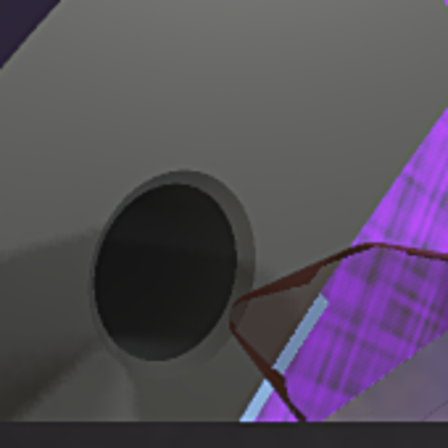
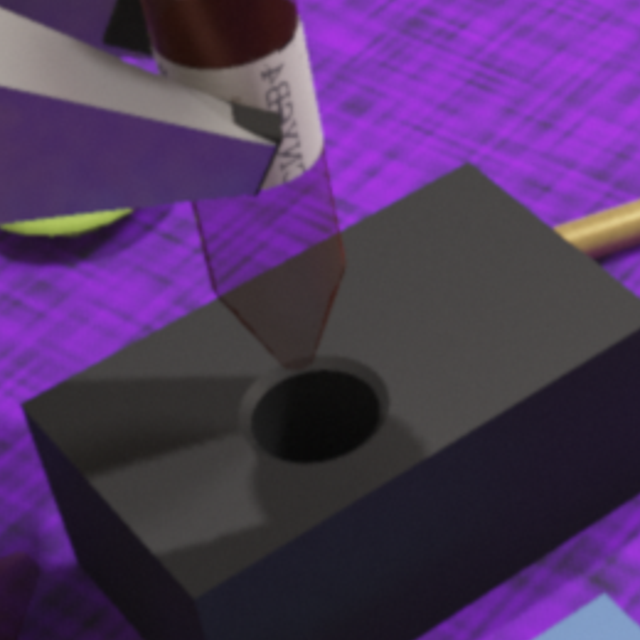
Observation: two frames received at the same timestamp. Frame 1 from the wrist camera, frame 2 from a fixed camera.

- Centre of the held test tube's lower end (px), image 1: (247, 317)
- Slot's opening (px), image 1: (176, 275)
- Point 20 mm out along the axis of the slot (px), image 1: (268, 302)
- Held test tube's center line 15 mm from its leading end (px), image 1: (325, 337)
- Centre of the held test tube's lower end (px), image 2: (297, 359)
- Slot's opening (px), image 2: (314, 408)
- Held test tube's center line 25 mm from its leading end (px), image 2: (274, 255)
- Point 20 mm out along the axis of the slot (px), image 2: (297, 333)
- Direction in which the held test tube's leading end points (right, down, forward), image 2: [0.04, 0.72, 0.69]
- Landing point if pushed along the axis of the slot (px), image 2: (310, 418)
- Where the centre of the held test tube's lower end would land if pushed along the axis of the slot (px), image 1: (176, 295)
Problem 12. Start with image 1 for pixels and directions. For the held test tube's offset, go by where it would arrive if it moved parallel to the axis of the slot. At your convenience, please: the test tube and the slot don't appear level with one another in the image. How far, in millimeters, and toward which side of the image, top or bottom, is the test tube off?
Toward the bottom, 2.6 mm
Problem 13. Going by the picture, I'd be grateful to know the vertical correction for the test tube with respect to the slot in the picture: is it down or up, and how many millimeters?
Up, 2.6 mm
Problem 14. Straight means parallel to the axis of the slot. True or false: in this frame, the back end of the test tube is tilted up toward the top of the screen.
True
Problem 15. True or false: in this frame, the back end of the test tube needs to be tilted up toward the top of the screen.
False
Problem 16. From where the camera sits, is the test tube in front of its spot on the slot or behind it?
behind
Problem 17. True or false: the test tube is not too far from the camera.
False
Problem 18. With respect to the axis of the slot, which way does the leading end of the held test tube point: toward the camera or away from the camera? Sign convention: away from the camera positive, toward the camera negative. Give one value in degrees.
2
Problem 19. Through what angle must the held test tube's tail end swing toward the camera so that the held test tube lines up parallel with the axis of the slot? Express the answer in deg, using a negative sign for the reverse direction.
-2
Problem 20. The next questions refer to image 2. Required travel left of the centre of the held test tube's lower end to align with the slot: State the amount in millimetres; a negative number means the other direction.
-1.1
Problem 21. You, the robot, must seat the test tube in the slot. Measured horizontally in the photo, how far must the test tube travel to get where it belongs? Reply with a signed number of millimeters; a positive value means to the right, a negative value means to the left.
+1.1 mm
